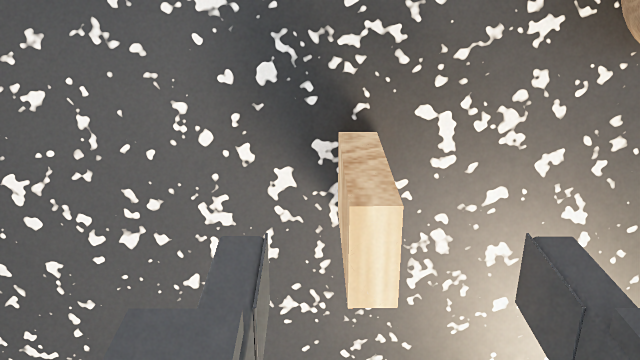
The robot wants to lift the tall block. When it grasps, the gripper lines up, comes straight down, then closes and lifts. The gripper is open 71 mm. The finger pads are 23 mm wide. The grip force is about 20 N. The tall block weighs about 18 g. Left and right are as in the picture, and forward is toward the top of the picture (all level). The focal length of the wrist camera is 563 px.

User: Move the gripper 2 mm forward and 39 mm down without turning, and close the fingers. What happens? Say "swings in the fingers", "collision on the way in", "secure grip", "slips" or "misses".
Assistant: secure grip

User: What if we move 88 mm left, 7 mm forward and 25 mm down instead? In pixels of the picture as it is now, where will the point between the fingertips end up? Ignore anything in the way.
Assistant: (107, 209)

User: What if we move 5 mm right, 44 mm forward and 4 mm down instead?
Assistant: (422, 112)
